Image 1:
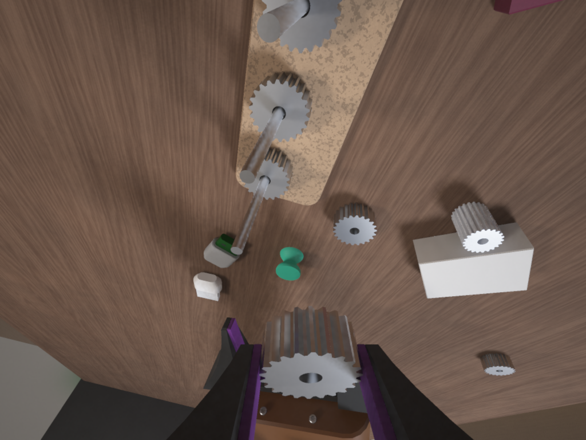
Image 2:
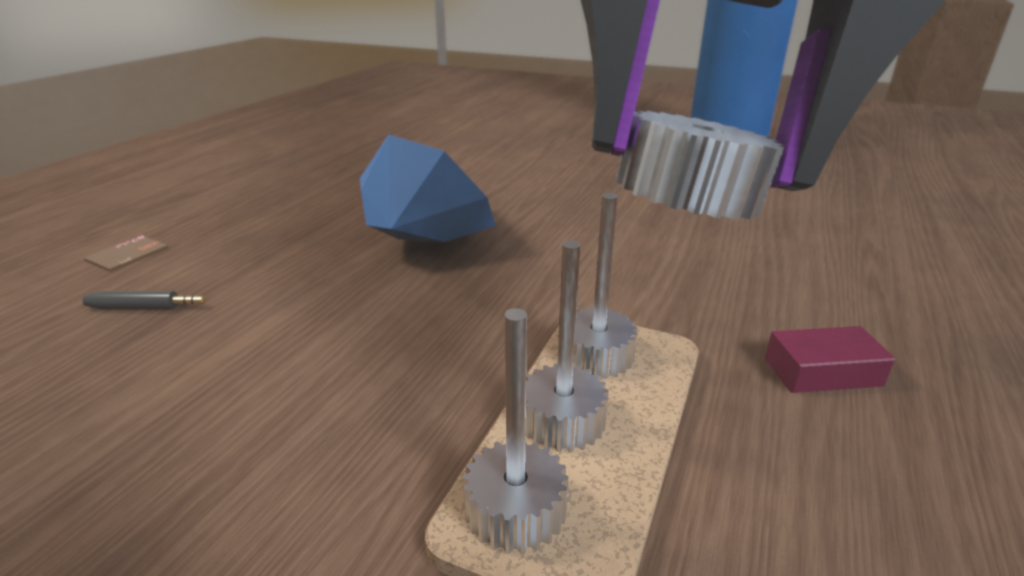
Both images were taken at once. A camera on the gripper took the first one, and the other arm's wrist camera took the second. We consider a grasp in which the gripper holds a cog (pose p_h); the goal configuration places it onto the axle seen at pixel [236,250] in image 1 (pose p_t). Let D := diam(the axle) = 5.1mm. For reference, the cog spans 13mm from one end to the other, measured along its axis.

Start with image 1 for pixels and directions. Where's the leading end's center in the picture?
(308, 333)
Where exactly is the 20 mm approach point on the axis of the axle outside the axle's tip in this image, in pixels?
(219, 292)
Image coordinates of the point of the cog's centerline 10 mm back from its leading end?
(310, 365)
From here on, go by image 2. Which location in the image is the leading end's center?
(686, 194)
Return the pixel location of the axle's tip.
(515, 314)
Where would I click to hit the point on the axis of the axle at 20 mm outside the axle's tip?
(515, 235)
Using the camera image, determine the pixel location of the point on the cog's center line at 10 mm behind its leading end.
(701, 145)
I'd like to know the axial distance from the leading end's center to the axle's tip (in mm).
30.6
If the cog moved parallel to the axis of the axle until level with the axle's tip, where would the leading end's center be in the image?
(667, 323)
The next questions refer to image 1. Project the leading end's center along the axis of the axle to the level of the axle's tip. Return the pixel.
(316, 257)
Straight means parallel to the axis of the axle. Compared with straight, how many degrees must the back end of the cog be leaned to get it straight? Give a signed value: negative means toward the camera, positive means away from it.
+9°
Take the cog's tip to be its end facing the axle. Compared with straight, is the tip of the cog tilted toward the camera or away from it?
The tip is tilted 9° away from the camera.
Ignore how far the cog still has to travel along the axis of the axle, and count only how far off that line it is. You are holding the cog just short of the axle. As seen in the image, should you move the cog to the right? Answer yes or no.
No
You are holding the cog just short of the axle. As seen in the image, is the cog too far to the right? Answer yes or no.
Yes
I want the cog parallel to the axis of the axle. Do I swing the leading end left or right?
Right
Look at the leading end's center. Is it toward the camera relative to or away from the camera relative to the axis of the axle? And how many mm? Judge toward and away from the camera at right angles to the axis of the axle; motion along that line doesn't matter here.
8.9 mm toward
